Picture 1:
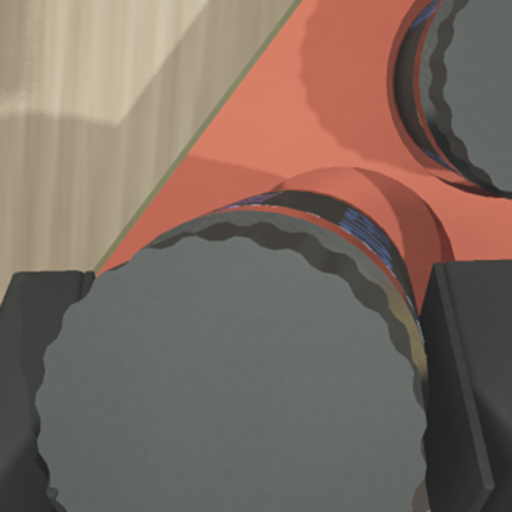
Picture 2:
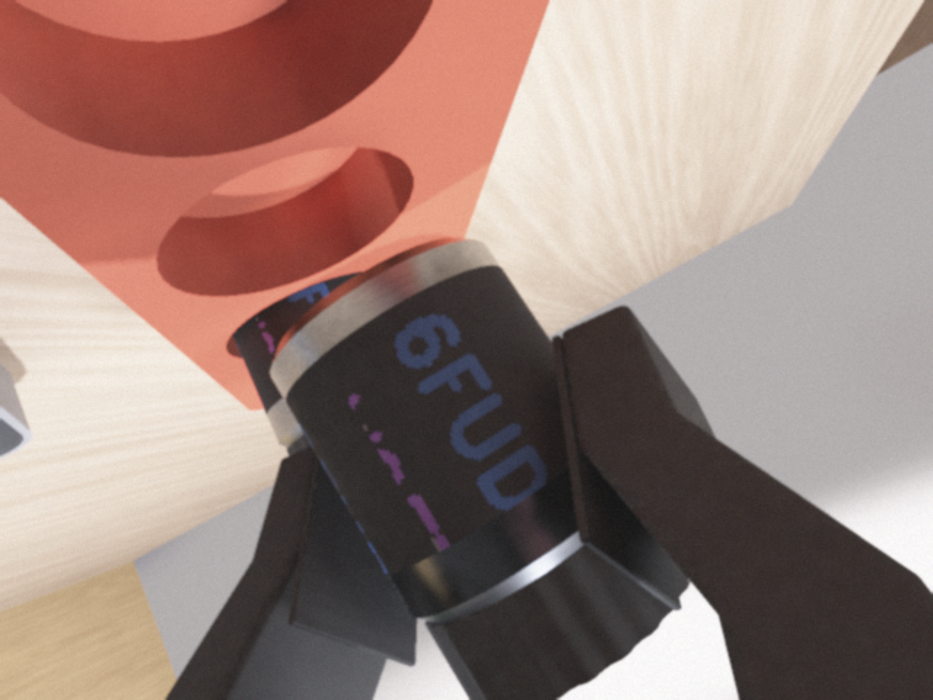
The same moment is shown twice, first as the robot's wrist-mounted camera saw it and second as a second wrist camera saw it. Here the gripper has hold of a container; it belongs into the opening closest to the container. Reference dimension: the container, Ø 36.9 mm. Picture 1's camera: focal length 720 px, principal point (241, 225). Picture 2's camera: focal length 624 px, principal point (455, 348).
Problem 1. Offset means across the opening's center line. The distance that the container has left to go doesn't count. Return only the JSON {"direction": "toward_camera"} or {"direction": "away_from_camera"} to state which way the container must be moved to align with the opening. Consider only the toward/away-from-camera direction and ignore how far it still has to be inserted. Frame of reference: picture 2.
{"direction": "away_from_camera"}

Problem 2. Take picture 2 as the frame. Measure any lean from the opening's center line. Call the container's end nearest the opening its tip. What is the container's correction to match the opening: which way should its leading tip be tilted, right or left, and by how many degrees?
Right, 7 degrees

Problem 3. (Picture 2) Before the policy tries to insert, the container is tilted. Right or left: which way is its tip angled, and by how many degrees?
Left, 7 degrees

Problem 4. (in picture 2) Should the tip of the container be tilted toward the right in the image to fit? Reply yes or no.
yes

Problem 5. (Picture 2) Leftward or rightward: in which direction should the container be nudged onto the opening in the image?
Leftward

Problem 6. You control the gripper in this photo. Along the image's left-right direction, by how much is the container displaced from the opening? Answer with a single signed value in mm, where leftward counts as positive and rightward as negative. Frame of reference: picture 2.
-6.7 mm

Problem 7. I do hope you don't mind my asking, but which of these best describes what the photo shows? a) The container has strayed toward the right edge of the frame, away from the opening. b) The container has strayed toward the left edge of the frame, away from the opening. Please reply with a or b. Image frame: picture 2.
a
